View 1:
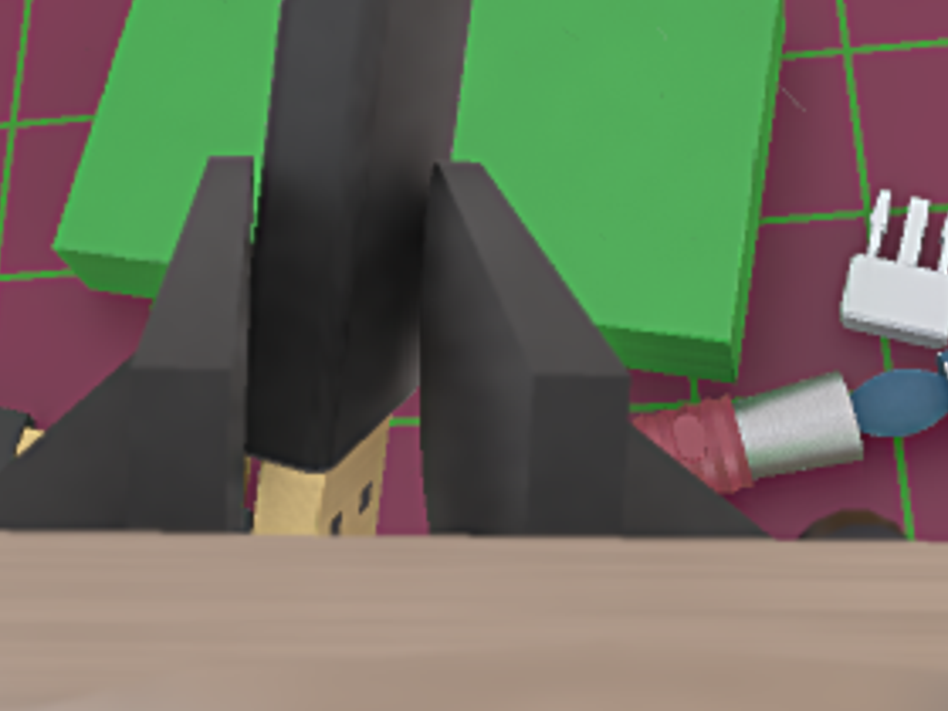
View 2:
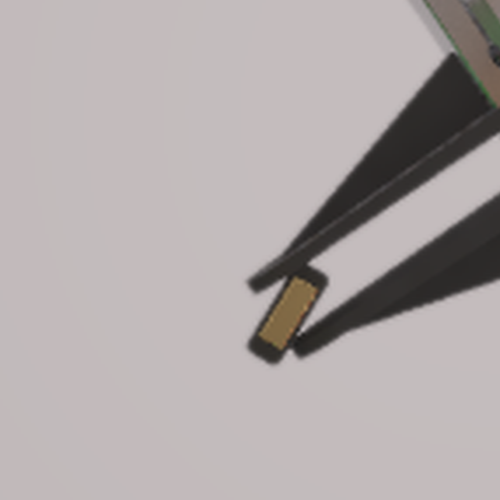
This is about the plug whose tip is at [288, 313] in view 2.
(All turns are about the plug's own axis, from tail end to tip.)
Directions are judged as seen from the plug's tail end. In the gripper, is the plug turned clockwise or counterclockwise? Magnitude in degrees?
24 degrees clockwise
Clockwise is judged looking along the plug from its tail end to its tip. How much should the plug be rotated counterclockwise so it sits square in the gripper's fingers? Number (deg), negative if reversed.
24
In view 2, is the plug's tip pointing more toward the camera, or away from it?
toward
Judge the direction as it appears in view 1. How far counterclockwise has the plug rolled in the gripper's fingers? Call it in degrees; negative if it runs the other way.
-24
